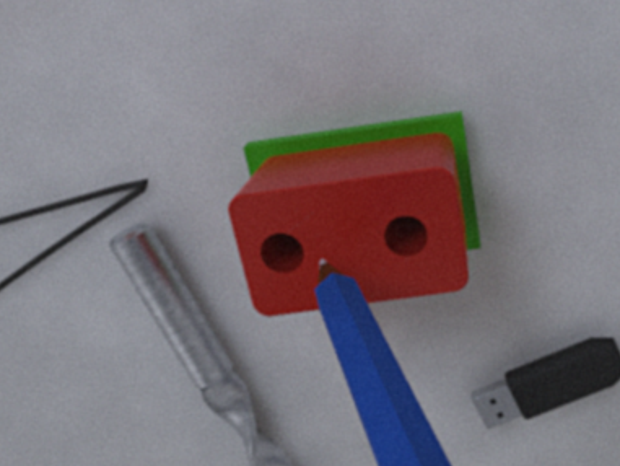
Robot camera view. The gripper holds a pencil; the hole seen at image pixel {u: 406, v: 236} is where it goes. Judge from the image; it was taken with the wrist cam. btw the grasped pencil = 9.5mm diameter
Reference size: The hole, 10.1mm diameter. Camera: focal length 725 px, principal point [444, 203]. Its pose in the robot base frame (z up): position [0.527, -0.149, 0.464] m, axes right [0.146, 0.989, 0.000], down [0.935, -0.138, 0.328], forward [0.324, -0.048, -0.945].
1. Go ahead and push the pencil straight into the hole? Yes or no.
No. Tilt the pencil's back end 18° to the left and 6° away from the viewer, pivoting on its leading end. Shift the pencil 16.9 mm to the right and 9.4 mm toward the viewer. Then push it straight in.
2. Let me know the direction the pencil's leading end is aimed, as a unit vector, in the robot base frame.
[-0.04, -0.32, -0.95]
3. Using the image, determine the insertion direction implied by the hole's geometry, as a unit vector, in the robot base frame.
[0.00, 0.00, -1.00]
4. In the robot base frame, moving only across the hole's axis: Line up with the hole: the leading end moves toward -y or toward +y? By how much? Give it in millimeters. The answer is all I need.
19.3 mm +y
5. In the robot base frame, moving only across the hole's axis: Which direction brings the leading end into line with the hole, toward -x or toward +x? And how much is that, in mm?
1.6 mm -x
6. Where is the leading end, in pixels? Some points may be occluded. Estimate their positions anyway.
[322, 261]
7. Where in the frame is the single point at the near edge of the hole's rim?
[411, 216]
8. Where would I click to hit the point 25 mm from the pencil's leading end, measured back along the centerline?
[343, 309]
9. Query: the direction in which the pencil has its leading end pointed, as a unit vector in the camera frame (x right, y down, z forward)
[-0.32, -0.30, 0.90]
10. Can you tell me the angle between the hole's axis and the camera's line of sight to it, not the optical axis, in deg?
22
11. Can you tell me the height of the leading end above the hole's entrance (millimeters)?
4.1
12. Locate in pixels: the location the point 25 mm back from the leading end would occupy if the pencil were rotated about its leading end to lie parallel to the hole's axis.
[301, 313]
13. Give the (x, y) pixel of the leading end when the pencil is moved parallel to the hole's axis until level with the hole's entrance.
[325, 254]
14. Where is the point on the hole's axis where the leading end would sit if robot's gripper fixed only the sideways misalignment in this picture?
[405, 243]
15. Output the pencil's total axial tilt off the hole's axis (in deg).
18
